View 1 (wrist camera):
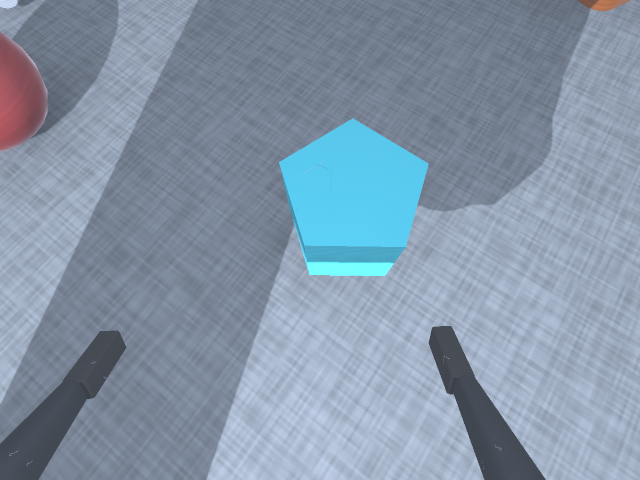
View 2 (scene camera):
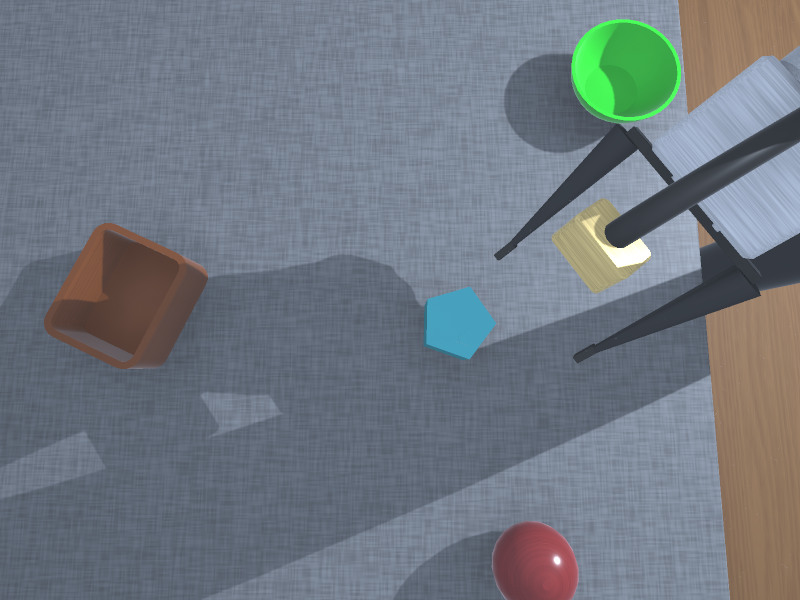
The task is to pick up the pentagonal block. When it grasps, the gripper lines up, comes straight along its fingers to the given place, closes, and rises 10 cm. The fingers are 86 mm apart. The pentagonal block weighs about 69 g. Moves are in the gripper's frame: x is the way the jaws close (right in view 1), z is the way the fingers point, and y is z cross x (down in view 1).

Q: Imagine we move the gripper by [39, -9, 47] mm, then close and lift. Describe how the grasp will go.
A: It's held firmly, and lifts cleanly.

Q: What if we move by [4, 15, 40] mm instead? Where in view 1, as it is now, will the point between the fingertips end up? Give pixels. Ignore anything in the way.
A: [300, 288]

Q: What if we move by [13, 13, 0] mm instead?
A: [323, 367]
